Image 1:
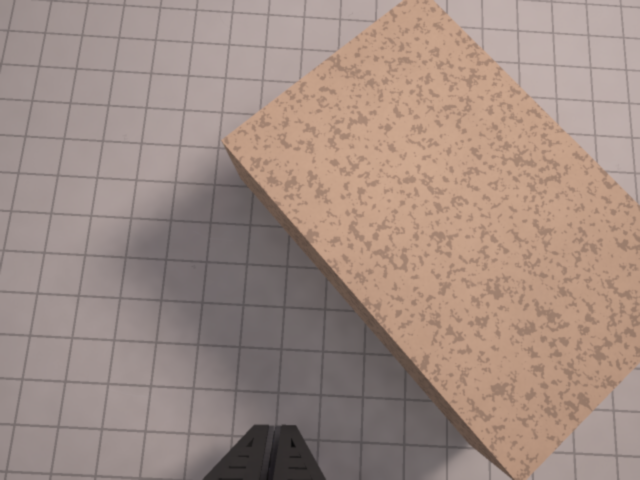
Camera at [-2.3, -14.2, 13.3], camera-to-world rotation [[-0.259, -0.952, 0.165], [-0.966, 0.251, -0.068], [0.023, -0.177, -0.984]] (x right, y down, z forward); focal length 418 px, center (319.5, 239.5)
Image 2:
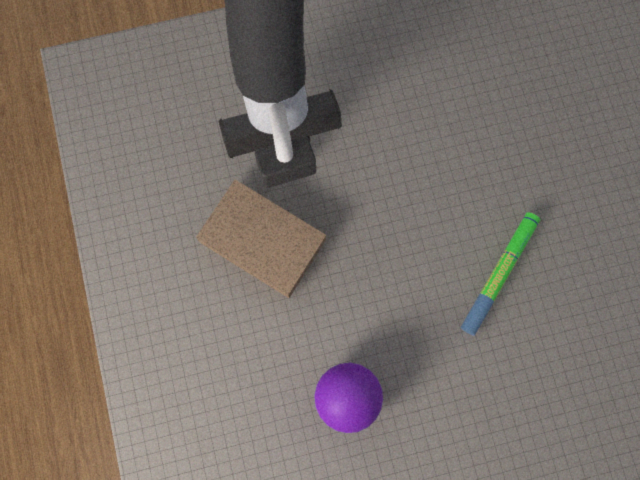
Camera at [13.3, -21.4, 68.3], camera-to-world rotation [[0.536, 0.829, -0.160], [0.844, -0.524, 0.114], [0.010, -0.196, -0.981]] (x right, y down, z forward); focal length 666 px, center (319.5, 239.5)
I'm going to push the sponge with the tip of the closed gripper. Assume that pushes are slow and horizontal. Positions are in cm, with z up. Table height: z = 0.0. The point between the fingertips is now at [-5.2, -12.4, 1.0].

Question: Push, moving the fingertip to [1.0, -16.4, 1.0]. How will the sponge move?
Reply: It slides, and turns clockwise by about 25° (seen from above).

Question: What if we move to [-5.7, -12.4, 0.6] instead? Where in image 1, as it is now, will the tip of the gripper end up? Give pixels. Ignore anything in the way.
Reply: [280, 447]

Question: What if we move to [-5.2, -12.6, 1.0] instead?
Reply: [281, 432]

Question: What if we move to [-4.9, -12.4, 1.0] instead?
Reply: [272, 423]

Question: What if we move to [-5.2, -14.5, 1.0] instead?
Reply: [345, 412]

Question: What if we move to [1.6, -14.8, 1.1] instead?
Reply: [298, 182]
